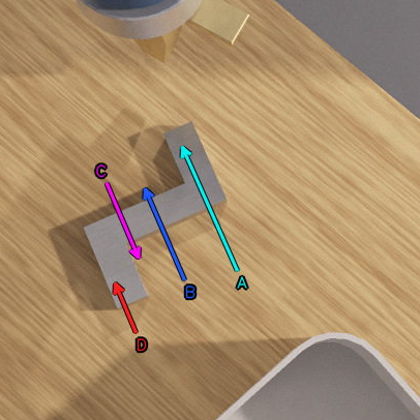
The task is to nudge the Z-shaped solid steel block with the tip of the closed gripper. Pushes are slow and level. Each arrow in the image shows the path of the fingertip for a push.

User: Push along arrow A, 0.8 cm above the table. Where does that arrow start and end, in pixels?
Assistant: From (237, 270) to (182, 147)

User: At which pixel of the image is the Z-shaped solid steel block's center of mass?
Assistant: (156, 214)

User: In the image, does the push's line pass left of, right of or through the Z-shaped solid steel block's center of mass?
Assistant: Right of it

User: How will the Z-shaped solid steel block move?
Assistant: It slides, and turns counterclockwise by about 40° (seen from above).
